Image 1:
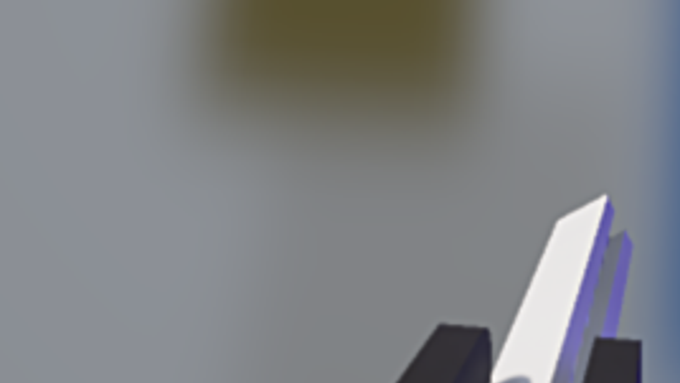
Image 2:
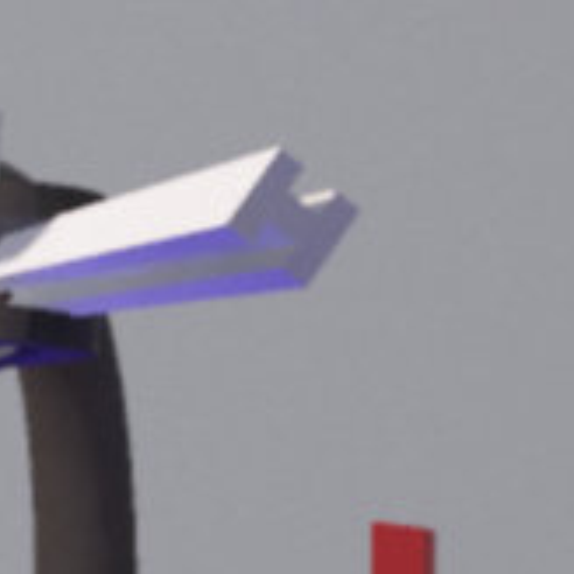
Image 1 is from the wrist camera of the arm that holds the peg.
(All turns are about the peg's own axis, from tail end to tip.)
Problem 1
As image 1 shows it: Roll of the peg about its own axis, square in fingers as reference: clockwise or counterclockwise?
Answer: counterclockwise
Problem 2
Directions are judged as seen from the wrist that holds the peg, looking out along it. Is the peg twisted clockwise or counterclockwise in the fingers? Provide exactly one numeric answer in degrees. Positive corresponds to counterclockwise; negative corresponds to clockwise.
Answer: 31
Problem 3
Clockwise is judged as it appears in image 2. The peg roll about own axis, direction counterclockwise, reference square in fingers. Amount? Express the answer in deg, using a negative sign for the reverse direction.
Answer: -31
